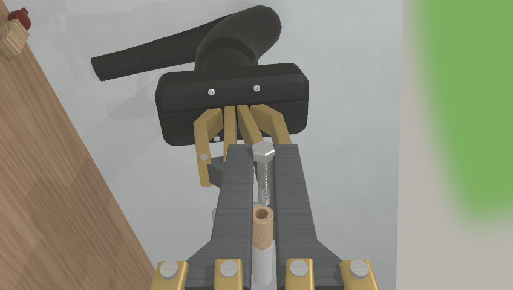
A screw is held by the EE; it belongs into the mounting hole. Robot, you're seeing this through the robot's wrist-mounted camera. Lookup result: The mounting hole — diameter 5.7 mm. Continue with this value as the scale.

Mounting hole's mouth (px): (261, 213)
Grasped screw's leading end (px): (264, 202)
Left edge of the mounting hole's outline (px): (254, 213)
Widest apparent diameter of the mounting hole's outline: 13 px
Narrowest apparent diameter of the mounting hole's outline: 10 px
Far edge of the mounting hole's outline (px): (261, 208)
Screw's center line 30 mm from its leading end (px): (263, 147)
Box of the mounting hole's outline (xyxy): [254, 208, 268, 219]
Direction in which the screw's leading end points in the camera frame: [0.02, 0.77, 0.64]
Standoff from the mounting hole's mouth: 7.2 mm
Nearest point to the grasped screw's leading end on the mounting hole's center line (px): (261, 202)
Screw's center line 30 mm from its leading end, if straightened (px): (263, 147)
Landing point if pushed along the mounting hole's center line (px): (264, 213)
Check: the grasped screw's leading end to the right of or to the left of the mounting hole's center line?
Right
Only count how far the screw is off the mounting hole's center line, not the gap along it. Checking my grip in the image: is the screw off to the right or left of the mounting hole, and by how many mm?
Right, 1.2 mm
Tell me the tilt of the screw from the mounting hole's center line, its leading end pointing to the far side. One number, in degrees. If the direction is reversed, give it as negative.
0
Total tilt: 0 degrees
